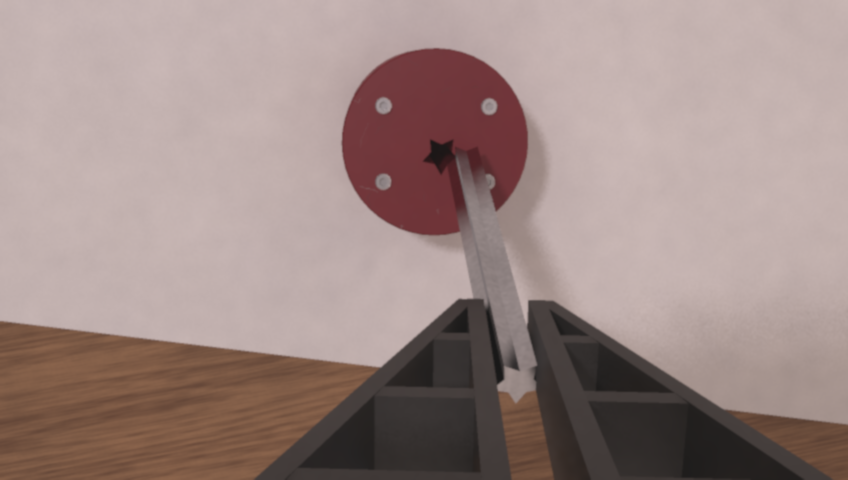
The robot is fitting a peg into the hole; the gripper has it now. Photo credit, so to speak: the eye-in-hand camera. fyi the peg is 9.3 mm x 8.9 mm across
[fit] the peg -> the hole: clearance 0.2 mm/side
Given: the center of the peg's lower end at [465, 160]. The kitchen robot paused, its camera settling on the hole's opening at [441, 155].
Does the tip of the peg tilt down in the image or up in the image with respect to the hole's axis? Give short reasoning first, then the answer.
Tip at [465, 160]
50 mm back along its center line: [492, 273]
If it were straight, that would be at [492, 189]
The difference has a component of 87.0 px down in the image
At about 4.82 px/mm, that's 87.0 / 4.82 = 18.0 mm
Its back end leans asin(18.0 / 50) = 21° that way, so its tip points up in the image
So: Up

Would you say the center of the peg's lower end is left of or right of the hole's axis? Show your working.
Tip at [465, 160], hole at [441, 155]
Gap along the axis ≈ 7.7 mm
Pushed straight in, it lands at [462, 156]
Its miss has a component of 20.8 px right
Scale that way ≈ 3.76 px/mm
Offset = 20.8 / 3.76 = 5.5 mm
So: Right

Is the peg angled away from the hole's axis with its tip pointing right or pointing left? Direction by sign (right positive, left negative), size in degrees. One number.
-1

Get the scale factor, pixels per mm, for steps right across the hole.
3.8

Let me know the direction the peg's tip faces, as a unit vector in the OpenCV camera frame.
[-0.07, -0.55, 0.83]

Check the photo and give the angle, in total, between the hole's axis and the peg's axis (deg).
21°
